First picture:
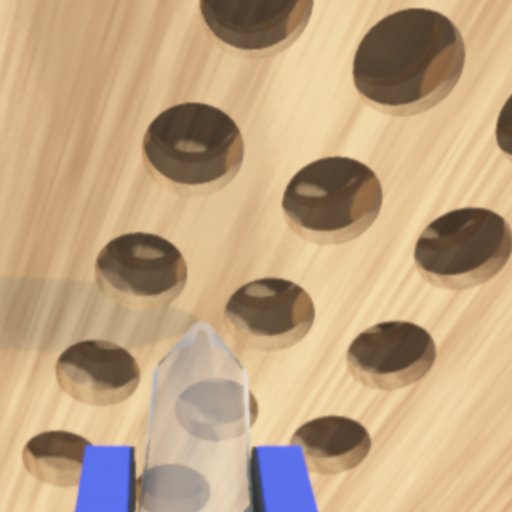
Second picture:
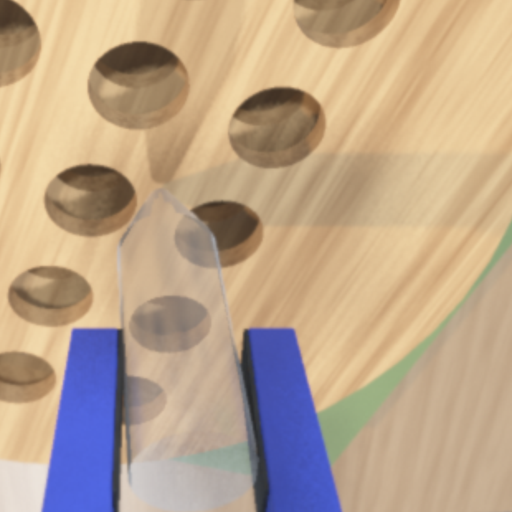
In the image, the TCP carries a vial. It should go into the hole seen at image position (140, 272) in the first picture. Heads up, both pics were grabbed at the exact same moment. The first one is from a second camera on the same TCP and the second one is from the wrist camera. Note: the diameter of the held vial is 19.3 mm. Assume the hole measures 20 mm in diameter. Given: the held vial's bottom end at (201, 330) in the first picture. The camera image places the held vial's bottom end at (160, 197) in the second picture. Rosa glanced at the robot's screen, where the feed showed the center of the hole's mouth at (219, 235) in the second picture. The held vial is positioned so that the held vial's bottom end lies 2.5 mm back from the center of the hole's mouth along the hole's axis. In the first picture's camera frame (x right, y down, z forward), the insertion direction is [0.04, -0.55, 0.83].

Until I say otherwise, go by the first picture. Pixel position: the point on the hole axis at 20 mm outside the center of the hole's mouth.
(134, 328)
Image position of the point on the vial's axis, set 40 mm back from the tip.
(197, 465)
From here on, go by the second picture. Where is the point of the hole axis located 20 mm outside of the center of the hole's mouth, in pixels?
(229, 299)
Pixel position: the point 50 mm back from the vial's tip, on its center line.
(182, 383)
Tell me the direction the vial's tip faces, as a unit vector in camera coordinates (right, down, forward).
[-0.06, -0.57, 0.82]
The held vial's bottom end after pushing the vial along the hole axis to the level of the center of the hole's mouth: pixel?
(159, 190)
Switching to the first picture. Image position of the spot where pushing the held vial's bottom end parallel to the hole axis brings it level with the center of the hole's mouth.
(201, 323)
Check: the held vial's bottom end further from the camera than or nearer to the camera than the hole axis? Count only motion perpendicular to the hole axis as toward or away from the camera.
Further
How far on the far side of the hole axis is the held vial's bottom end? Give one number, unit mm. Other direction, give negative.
13
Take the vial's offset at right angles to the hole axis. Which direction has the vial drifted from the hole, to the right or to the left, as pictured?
It has drifted to the right.
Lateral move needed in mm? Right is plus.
-14 mm
